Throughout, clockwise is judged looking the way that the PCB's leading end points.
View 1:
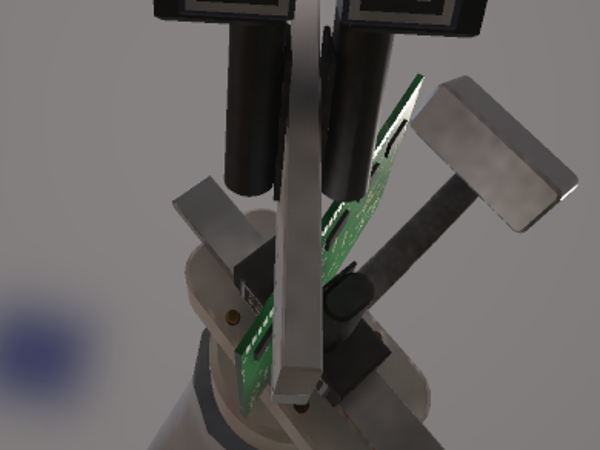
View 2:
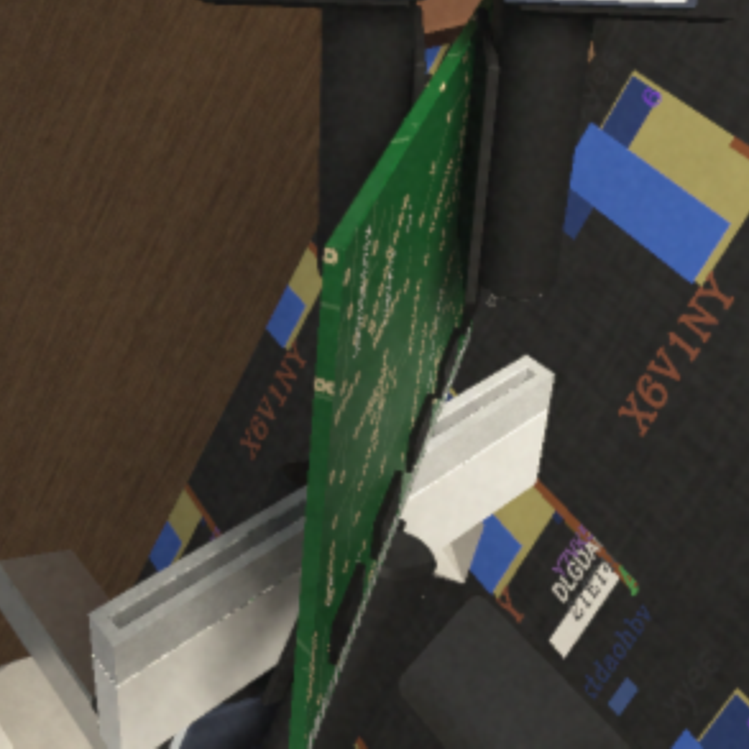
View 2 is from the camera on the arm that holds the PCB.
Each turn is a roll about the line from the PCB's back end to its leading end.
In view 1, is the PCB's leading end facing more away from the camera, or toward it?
Toward
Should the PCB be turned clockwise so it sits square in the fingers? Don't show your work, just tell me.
No
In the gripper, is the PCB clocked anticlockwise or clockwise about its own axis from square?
Clockwise
